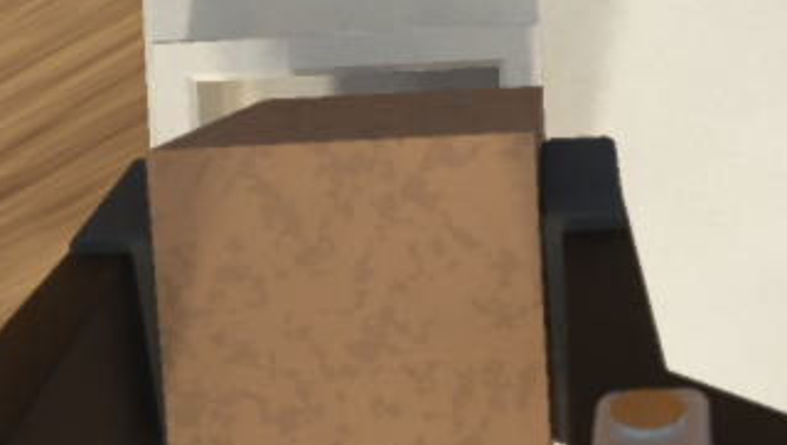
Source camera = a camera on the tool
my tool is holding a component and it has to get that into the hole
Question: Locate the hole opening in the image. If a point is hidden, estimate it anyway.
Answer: [354, 226]
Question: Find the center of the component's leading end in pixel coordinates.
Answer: [411, 230]
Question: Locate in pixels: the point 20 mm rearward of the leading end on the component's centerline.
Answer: [389, 267]
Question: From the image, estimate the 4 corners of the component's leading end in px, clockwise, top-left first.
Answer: [263, 99], [542, 85], [556, 359], [282, 372]
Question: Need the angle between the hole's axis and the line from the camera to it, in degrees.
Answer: 10.8°
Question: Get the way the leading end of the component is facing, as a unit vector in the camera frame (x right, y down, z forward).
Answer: [0.01, -0.09, 1.00]
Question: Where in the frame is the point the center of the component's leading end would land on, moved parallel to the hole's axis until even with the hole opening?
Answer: [417, 224]
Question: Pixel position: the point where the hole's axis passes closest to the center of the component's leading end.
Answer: [345, 232]
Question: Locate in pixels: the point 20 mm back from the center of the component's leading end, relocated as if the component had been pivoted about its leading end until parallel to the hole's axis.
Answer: [389, 253]
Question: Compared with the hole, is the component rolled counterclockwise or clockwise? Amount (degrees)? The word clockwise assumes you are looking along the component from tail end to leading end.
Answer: 0.0°
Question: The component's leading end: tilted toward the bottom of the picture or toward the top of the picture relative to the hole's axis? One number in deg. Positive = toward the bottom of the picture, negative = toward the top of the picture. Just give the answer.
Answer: -4.2
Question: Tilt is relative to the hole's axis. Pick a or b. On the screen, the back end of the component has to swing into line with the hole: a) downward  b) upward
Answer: b
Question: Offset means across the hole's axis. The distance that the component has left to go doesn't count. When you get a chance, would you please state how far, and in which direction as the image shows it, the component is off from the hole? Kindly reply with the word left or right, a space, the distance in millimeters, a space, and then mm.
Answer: right 8 mm
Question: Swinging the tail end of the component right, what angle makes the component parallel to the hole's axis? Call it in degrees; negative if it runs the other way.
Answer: 0.0
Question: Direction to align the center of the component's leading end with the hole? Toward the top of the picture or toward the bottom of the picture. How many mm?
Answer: 0 mm
